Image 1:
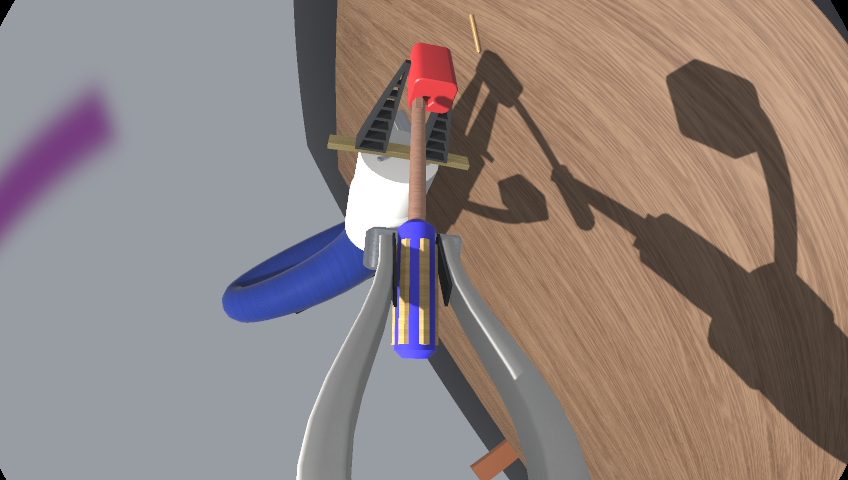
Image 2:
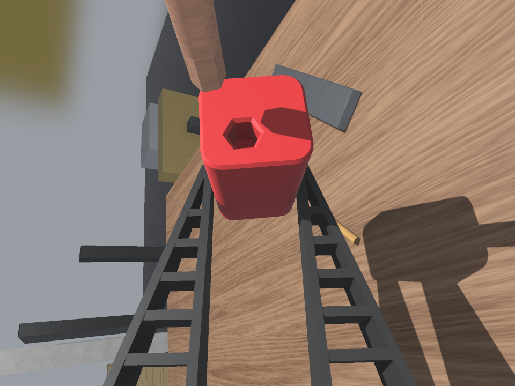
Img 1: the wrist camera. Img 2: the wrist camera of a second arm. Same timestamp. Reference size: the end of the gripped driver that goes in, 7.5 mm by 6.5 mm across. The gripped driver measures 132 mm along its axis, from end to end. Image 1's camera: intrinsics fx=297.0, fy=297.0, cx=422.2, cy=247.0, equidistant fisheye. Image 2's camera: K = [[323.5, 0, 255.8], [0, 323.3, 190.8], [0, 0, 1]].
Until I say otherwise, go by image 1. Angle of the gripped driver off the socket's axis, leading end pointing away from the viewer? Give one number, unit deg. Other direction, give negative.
+1
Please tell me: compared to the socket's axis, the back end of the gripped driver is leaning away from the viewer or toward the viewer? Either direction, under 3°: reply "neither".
neither
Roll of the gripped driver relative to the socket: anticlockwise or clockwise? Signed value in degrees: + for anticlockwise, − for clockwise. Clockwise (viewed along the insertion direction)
+9
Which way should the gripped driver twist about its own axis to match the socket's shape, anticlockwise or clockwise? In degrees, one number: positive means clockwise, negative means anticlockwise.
+9
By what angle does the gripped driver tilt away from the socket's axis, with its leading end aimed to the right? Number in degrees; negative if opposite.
+2
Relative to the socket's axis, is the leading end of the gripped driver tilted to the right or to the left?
right
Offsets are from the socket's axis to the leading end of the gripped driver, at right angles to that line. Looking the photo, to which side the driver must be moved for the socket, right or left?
Right
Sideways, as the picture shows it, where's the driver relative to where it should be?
Too far left
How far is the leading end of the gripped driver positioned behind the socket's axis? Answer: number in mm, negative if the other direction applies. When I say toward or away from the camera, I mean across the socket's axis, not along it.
-9.1
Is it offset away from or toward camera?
Toward
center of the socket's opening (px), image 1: (426, 101)
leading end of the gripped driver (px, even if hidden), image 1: (419, 101)
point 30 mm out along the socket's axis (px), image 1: (428, 136)
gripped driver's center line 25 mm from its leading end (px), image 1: (418, 132)
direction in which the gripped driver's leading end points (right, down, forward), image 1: [0.01, -0.93, 0.37]
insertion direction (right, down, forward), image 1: [-0.03, -0.93, 0.36]
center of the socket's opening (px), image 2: (243, 133)
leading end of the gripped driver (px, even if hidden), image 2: (209, 79)
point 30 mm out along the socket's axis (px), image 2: (237, 29)
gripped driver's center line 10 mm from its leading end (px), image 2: (200, 43)
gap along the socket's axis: 10.3 mm
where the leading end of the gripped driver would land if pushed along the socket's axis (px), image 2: (214, 108)
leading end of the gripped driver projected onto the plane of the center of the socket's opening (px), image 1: (418, 90)
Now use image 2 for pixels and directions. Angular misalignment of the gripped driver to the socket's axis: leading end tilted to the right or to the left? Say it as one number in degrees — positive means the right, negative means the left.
+2
